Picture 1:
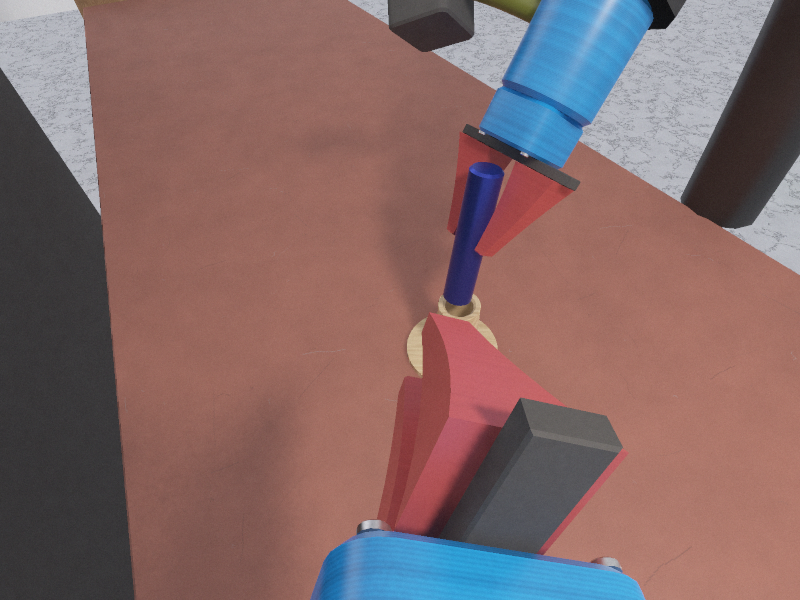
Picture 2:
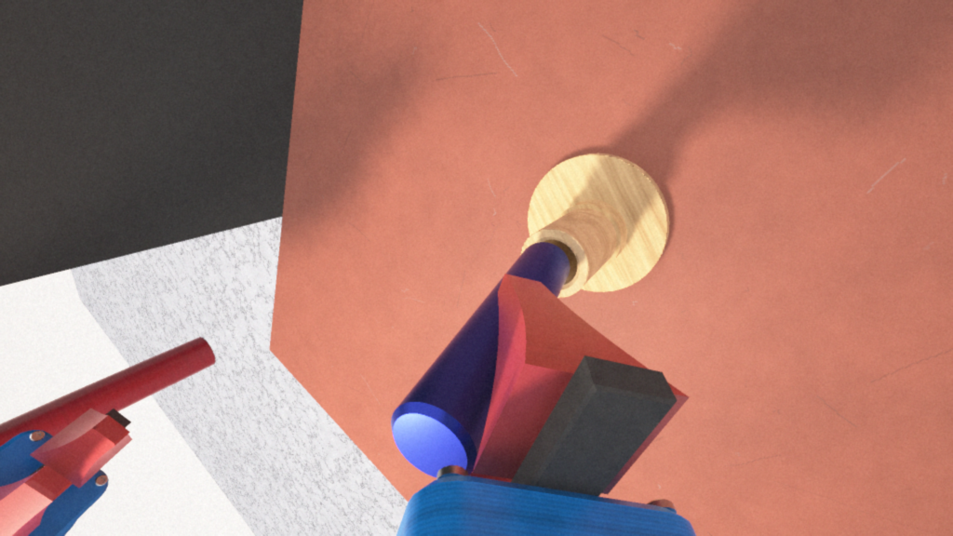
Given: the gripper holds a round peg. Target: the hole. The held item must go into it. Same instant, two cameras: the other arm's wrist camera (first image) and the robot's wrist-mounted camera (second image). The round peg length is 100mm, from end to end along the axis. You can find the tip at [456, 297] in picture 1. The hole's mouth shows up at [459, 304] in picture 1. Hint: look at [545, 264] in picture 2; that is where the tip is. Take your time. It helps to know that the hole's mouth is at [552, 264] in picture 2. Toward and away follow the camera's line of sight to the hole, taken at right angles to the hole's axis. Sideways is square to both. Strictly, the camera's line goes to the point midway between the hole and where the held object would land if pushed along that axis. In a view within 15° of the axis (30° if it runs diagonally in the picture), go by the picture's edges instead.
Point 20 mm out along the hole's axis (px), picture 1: [460, 285]
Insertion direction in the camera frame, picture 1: [0.04, 0.67, 0.74]
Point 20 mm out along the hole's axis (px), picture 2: [531, 280]
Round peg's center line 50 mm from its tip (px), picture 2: [506, 325]
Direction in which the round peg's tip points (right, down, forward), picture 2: [0.39, -0.39, 0.83]
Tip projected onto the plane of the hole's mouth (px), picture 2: [551, 259]
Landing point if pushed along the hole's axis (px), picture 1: [456, 303]
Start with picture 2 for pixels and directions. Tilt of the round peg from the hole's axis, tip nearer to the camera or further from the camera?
Further
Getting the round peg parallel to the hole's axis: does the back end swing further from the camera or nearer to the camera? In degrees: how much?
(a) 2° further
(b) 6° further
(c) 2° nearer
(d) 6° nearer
b
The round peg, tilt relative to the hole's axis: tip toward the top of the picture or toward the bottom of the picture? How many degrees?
Up, 9°
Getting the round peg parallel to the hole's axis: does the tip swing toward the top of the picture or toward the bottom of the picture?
Down
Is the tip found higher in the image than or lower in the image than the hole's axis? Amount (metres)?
Higher, 0.002 m
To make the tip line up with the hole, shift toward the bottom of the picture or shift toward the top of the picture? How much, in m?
Down, 0.002 m
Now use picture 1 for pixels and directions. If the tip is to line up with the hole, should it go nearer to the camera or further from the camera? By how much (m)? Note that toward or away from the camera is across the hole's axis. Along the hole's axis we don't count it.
Nearer, 0.001 m
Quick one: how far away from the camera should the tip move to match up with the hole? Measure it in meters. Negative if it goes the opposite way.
-0.001
